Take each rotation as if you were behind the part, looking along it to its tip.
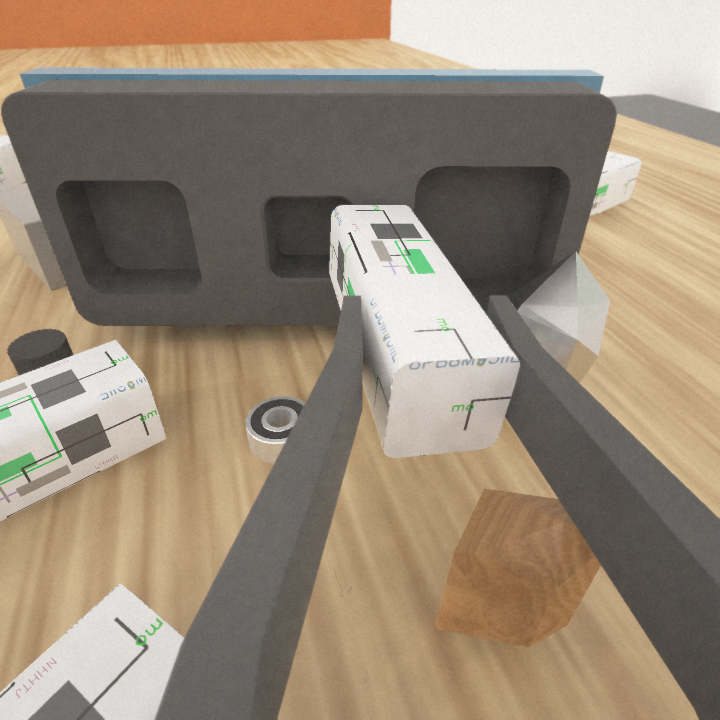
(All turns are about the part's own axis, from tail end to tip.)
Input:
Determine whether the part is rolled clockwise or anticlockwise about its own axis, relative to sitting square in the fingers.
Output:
Clockwise

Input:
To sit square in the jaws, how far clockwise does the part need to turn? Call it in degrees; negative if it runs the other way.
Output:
-3
